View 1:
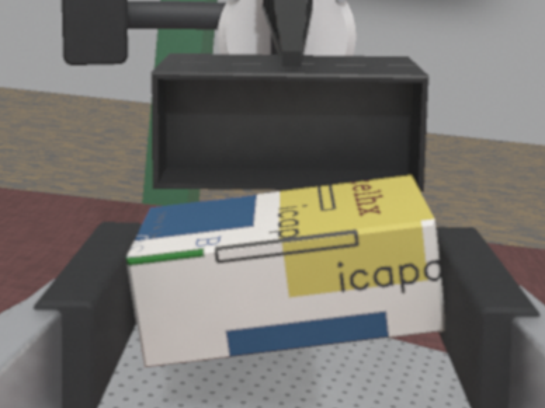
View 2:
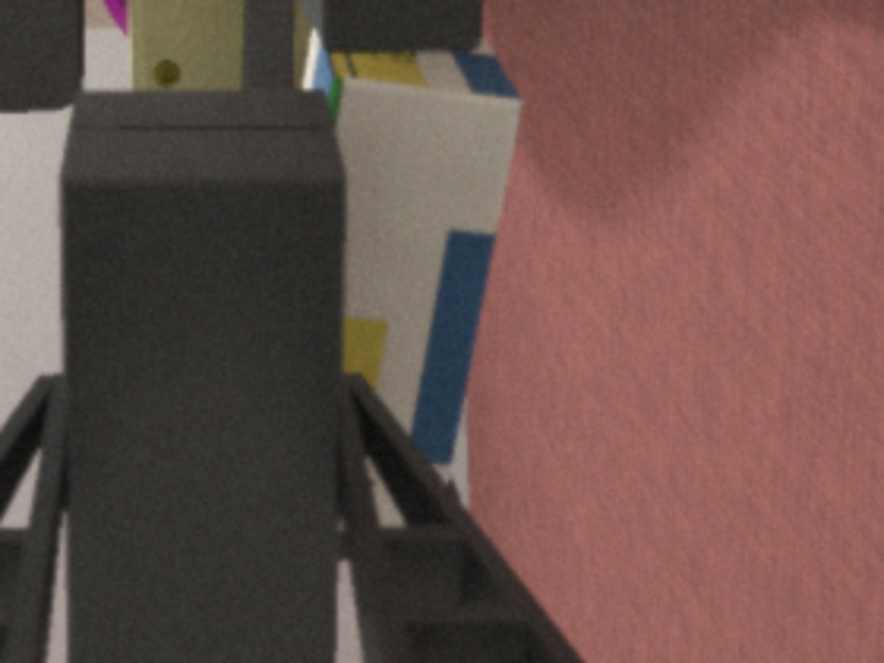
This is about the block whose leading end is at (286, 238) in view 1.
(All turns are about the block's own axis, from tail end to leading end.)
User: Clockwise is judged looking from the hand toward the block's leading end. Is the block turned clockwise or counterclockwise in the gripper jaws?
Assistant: Counterclockwise
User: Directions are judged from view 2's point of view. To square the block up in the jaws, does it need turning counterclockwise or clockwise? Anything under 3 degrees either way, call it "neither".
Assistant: Counterclockwise
